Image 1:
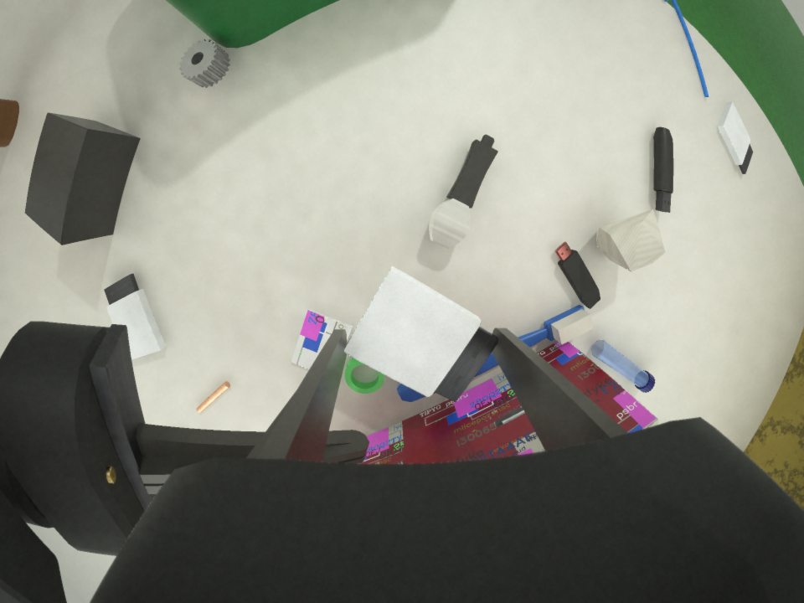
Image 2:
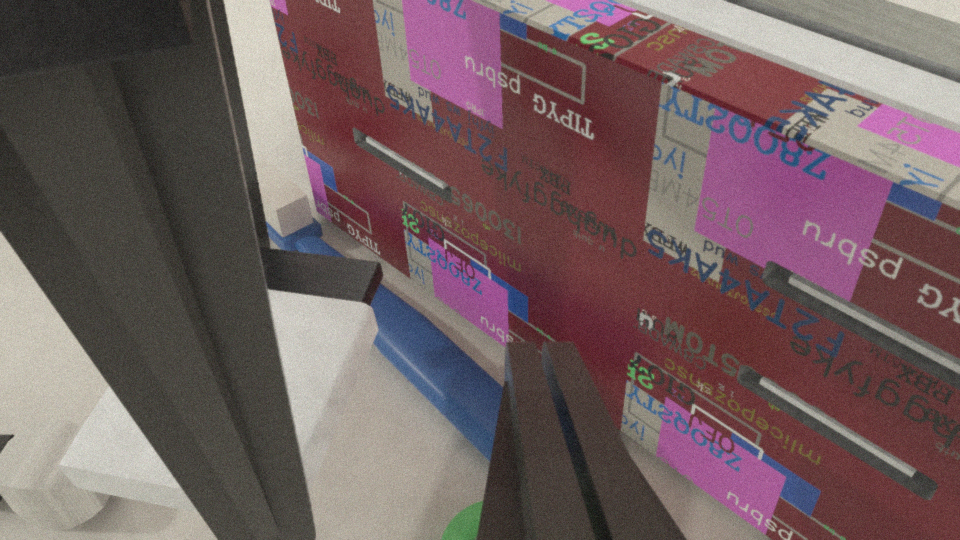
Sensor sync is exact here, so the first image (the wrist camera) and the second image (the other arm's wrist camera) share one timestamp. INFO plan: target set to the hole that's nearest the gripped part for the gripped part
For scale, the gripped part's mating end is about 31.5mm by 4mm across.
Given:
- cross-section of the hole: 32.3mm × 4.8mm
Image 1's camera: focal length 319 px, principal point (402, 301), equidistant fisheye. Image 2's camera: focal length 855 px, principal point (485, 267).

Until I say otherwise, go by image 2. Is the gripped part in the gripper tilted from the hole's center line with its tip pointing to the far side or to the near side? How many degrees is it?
21 degrees to the far side

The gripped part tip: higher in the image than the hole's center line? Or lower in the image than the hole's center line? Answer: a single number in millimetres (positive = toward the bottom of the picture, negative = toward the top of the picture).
6.1

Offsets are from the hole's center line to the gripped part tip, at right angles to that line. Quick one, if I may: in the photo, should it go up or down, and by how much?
Up, 6.1 mm

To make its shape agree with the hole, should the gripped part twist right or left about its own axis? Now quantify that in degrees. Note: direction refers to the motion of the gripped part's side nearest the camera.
1 degree right

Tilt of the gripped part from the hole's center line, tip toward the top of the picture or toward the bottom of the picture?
up

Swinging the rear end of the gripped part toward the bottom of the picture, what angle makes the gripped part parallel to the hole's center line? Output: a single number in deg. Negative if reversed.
-23

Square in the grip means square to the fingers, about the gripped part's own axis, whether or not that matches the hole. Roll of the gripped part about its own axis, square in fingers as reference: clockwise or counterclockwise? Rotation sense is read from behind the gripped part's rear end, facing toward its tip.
clockwise

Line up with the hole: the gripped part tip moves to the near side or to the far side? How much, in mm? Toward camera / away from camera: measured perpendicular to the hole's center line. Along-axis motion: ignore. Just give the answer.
11.9 mm to the far side

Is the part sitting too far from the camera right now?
No
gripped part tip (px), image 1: (476, 370)
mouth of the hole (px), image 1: (525, 408)
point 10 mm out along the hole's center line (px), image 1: (519, 393)
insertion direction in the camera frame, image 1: [0.47, 0.84, 0.27]
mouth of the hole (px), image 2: (400, 163)
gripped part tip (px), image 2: (302, 258)
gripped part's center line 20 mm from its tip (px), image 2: (257, 342)
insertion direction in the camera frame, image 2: [0.71, -0.50, 0.50]
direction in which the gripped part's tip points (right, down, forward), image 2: [0.24, -0.71, 0.66]
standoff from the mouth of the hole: 34.4 mm
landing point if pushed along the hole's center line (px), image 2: (439, 175)
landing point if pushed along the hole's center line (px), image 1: (503, 426)

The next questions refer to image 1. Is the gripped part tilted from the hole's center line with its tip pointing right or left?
right

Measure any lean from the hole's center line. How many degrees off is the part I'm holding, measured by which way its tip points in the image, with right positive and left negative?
31°

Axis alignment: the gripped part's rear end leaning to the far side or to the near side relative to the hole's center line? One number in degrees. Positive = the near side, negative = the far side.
-2

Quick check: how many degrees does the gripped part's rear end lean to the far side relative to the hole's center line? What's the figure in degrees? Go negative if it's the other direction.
2
